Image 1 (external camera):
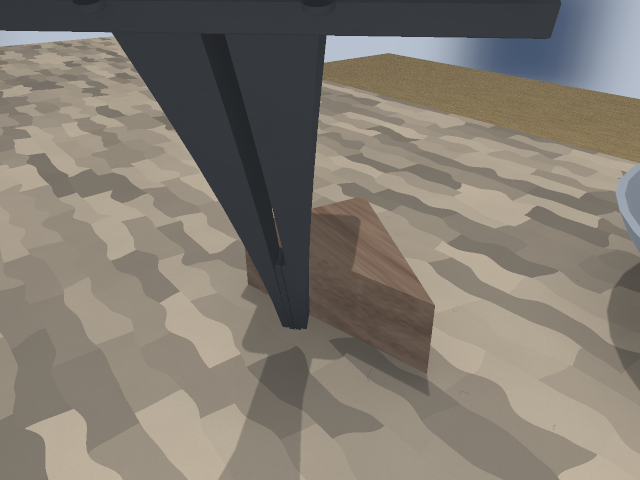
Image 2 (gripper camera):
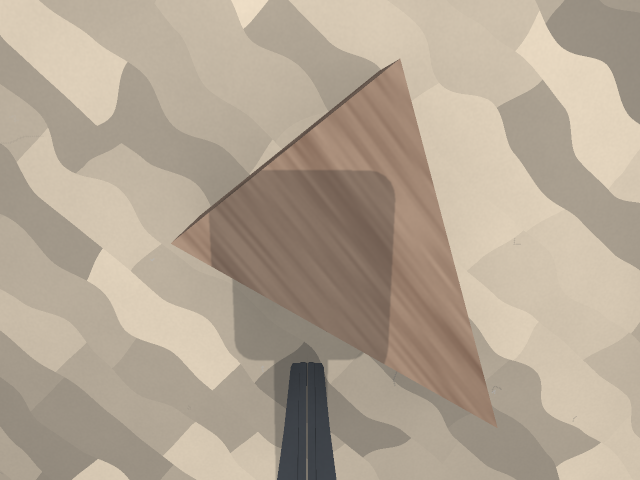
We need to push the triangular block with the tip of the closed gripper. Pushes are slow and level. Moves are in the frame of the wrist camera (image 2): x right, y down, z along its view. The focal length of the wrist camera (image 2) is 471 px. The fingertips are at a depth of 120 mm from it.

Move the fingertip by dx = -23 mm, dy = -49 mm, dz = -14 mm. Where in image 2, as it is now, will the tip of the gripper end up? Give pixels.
(204, 169)

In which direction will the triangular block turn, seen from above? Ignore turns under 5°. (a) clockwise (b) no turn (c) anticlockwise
a
